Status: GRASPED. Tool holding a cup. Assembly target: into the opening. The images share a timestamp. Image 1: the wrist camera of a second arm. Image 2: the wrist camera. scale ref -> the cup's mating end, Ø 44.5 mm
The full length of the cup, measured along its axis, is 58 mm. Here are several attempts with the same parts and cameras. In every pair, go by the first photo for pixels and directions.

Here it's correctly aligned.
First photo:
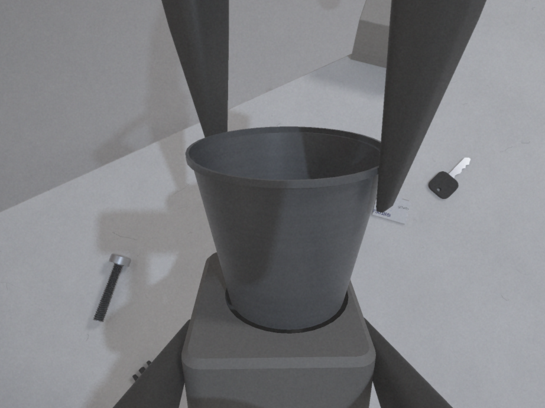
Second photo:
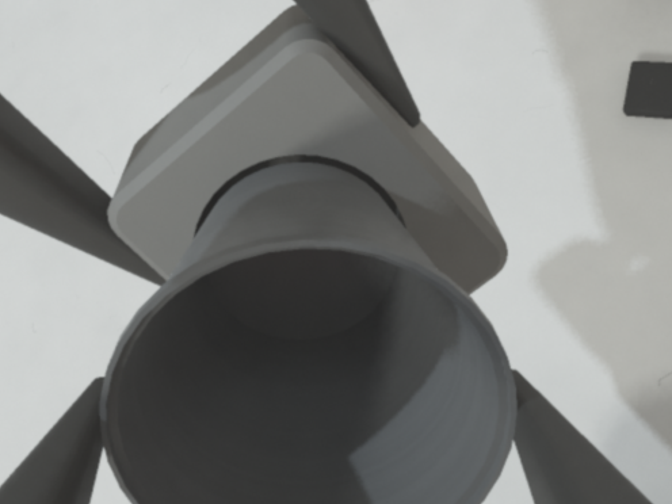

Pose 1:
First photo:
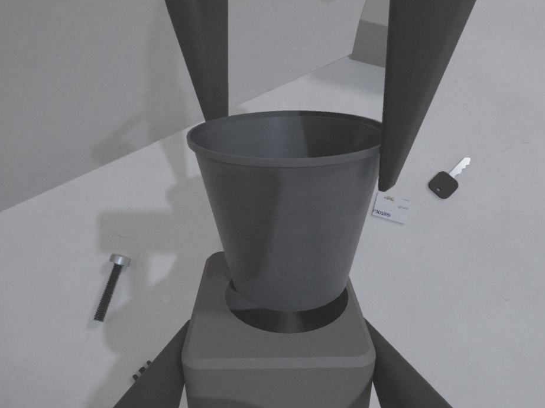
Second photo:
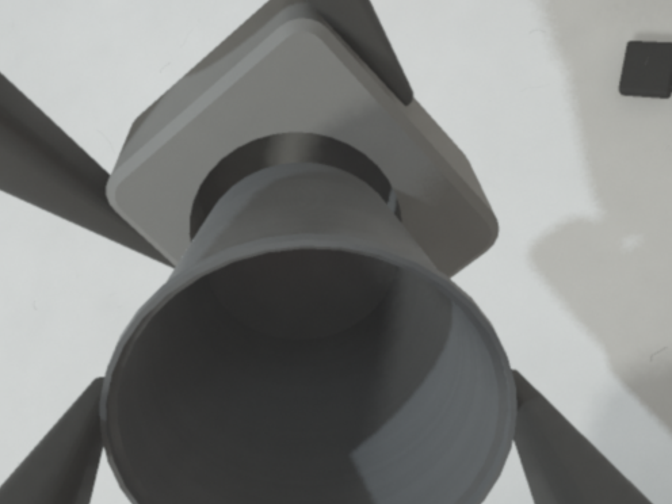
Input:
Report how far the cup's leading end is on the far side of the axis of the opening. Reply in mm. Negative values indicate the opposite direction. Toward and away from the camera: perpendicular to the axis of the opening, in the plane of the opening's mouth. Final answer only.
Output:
3.1
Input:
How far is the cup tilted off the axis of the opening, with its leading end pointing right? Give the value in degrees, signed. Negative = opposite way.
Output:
1
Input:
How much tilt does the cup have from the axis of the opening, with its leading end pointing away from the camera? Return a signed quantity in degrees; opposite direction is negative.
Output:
1
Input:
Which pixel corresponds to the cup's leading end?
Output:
(289, 274)
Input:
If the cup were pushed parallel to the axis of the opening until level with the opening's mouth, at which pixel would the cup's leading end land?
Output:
(289, 287)
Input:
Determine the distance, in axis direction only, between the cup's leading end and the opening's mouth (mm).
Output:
5.7 mm

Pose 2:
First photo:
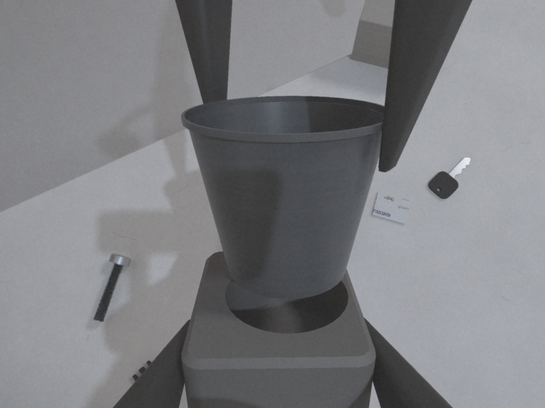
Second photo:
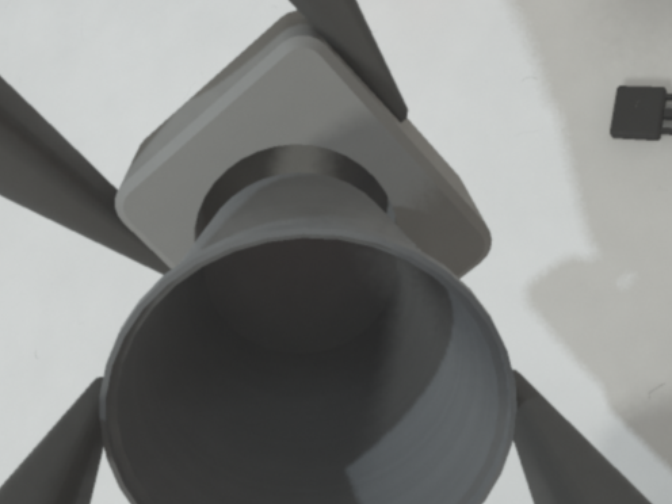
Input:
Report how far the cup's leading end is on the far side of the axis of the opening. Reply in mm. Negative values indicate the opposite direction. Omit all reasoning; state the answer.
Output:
1.0
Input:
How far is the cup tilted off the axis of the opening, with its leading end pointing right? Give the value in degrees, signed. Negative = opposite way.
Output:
0
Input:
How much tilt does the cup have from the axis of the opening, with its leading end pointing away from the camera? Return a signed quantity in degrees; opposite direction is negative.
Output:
0
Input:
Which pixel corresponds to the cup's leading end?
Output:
(286, 263)
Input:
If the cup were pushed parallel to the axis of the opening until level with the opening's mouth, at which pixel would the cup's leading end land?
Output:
(286, 290)
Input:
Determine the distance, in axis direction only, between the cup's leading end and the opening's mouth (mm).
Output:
12.2 mm

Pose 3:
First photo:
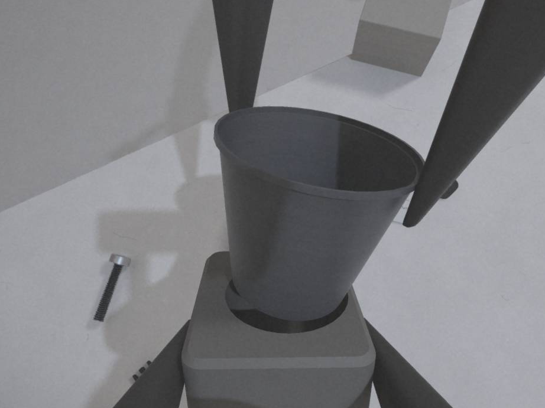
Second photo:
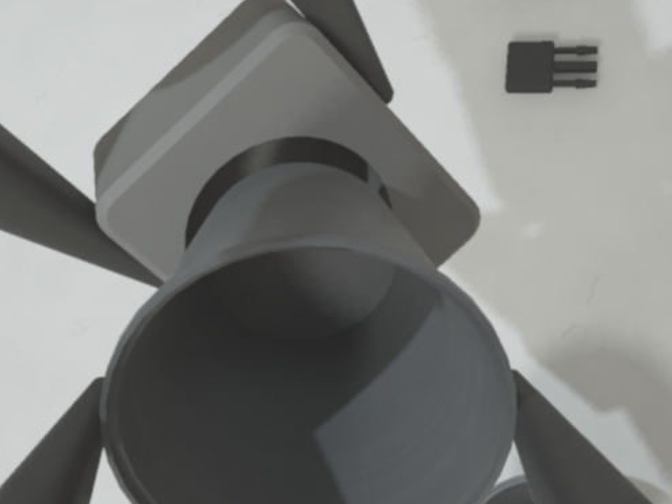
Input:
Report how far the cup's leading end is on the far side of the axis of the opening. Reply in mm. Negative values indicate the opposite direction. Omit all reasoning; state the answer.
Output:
2.6
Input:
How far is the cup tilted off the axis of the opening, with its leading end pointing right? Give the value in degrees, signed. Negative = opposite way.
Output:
-10
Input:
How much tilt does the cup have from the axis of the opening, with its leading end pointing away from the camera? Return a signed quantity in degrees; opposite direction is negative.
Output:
7
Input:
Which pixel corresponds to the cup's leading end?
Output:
(288, 277)
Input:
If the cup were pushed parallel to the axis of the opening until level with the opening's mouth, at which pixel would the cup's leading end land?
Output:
(288, 287)
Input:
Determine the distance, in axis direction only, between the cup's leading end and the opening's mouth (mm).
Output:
4.7 mm
